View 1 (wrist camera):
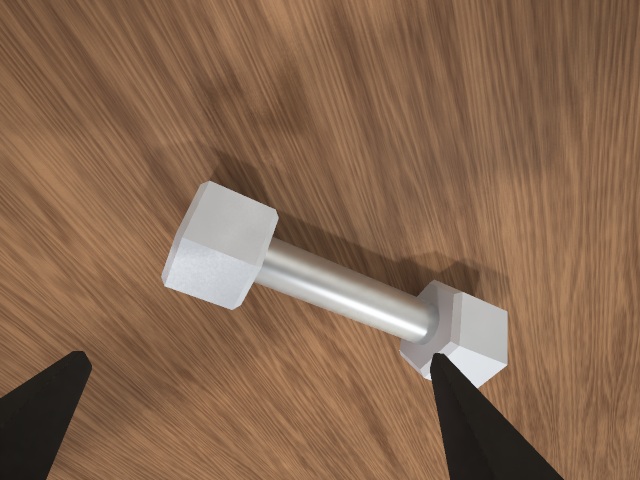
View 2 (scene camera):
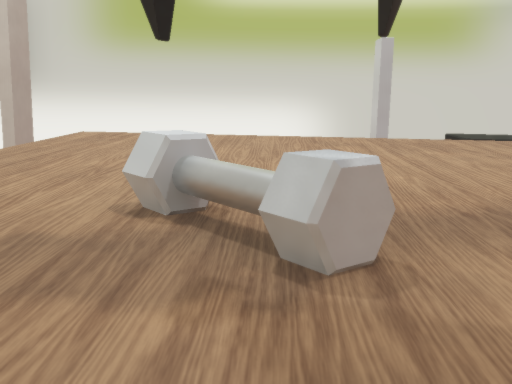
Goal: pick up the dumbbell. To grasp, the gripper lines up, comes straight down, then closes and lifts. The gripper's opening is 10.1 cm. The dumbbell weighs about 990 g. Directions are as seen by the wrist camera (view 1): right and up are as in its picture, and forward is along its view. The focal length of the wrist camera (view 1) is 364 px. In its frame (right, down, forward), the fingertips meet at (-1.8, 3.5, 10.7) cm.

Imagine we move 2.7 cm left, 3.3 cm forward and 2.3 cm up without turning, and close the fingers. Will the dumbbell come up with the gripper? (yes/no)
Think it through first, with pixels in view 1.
Open fingertips: (73, 271) and (335, 272)
Their height above the table: 5.9 cm
Way in: clear.
Between the pads: nothing. They close 1.0 cm short of it.
Answer: no
